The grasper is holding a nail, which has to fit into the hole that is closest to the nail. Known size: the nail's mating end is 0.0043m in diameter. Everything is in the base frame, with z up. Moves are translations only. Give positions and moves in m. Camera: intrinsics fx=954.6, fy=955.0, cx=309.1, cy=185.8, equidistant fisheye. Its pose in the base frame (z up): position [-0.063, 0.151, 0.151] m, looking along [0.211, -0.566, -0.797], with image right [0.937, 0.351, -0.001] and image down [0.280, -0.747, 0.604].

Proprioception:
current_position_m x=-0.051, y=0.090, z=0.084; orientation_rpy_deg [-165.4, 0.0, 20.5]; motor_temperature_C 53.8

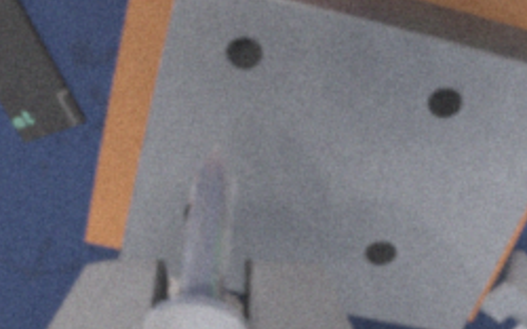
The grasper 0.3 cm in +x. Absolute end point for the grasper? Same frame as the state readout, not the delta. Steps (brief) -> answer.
Now at x=-0.051, y=0.090, z=0.084
Move by x=0.003, y=0.000, z=0.000
x: -0.051 + 0.003 = -0.048
y: 0.090 + 0.000 = 0.090
z: 0.084 + 0.000 = 0.084
Final answer: x=-0.048, y=0.090, z=0.084
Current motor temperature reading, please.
53.8 C
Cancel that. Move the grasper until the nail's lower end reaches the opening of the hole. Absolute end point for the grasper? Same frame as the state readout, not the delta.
x=-0.049, y=0.090, z=0.063
